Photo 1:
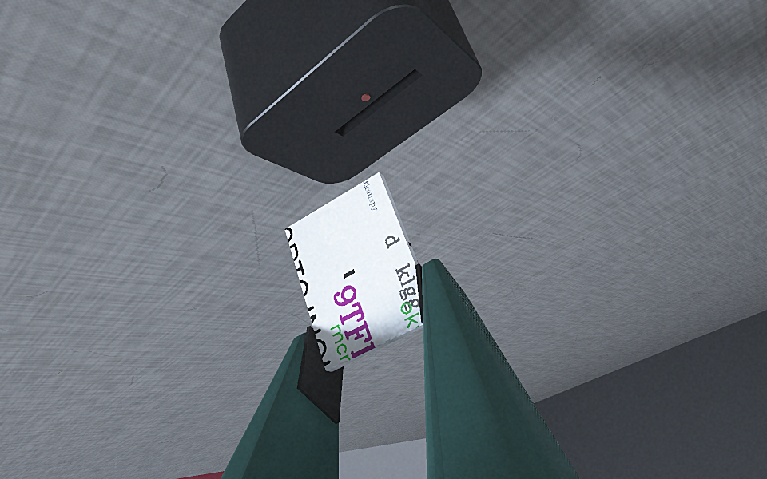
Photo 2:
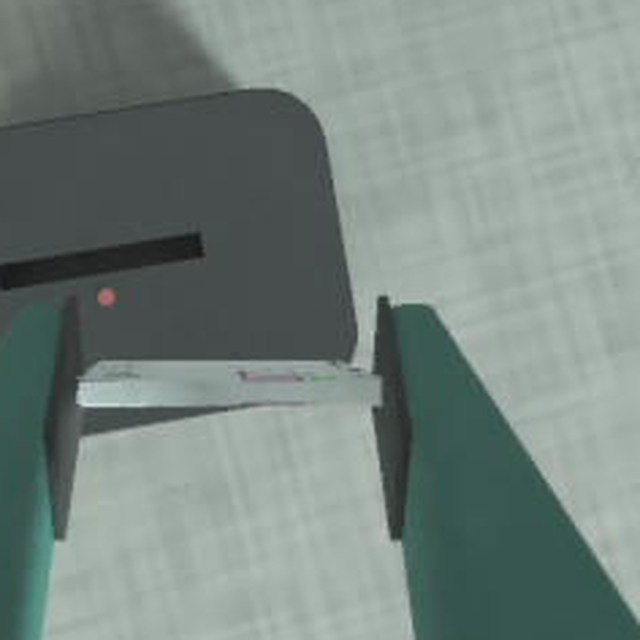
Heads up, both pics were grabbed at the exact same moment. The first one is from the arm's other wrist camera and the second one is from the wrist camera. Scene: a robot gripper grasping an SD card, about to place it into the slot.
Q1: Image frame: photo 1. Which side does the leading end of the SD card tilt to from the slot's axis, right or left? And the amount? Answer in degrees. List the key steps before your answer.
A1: Leading end at [332, 202]
30 mm back along its center line: [378, 336]
If it were straight, that would be at [371, 338]
The difference has a component of 7.2 px right
At about 5.44 px/mm, that's 7.2 / 5.44 = 1.3 mm
Its back end leans asin(1.3 / 30) = 2° that way, so its leading end points left
So: left, 2°
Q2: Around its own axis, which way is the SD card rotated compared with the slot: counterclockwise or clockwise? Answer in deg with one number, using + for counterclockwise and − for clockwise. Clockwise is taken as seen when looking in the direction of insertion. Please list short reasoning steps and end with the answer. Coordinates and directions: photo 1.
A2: Across its leading end, its midline runs from [287, 229] to [381, 173]
Matched to the slot, that would run from [293, 231] to [375, 170]
So it's rolled about 9° clockwise
So: -9
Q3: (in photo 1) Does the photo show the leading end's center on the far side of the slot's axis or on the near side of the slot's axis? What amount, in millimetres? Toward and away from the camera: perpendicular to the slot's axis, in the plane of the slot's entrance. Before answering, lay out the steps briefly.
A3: Leading end at [332, 202], slot at [377, 104]
Gap along the axis ≈ 25.5 mm
Pushed straight in, it lands at [306, 109]
Its miss has a component of 17.5 px to the near side
Scale that way ≈ 2.84 px/mm
Offset = 17.5 / 2.84 = 6.2 mm
So: near side, 6.2 mm
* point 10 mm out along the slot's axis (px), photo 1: [388, 137]
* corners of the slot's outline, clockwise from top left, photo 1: [334, 131], [415, 69], [422, 75], [342, 136]
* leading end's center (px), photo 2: [218, 370]
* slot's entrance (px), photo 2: [100, 261]
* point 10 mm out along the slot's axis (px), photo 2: [98, 260]
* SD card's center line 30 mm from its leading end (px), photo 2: [229, 390]
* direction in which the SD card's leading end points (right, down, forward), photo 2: [-0.03, 0.09, 0.99]
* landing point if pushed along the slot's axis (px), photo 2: [204, 354]
